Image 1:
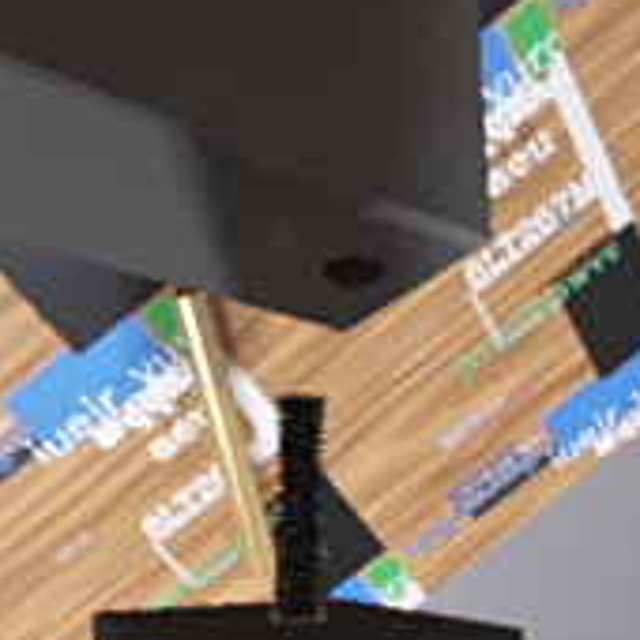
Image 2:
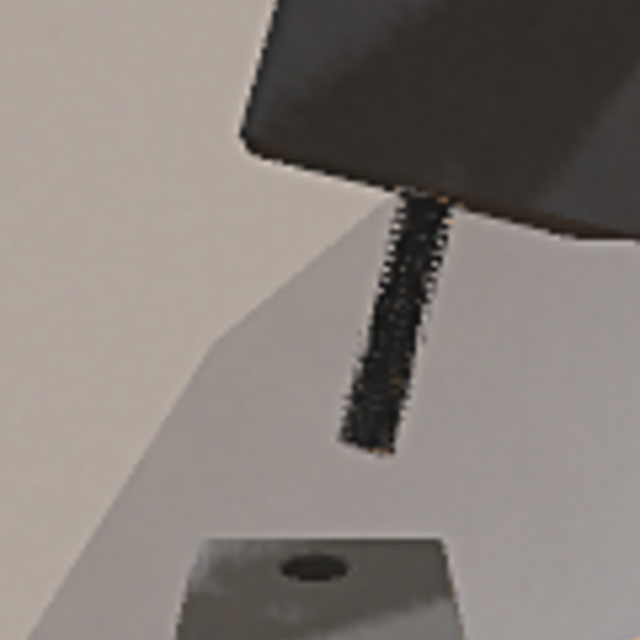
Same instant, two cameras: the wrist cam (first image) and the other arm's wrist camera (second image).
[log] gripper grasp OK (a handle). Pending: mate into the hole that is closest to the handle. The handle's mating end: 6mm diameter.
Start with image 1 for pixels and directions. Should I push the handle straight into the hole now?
No. Swing the handle's tail end 16 deg towards the camera, pivoting on its tip. Move the handle 5.6 mm right and 1.7 mm towards the camera. Then slide it straight in.

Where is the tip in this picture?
(300, 396)

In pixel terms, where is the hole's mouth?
(353, 273)

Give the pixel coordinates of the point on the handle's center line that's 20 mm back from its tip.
(298, 588)

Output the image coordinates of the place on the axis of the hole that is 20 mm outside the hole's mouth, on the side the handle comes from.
(356, 453)

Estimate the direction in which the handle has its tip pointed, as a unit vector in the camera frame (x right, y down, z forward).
[0.01, -1.00, 0.00]

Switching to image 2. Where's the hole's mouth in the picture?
(315, 566)

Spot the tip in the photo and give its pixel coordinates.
(364, 447)

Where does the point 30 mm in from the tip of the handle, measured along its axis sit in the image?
(449, 118)

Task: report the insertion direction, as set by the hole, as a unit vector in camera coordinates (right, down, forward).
[0.00, 0.94, 0.35]

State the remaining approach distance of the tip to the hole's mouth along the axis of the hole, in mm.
13.2 mm

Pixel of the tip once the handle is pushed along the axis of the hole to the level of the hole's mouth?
(363, 581)

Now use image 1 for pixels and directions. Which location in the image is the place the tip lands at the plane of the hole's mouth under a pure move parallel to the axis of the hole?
(301, 282)

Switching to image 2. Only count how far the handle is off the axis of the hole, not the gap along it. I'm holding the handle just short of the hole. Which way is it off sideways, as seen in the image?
Right.

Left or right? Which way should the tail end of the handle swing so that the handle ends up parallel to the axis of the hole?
left
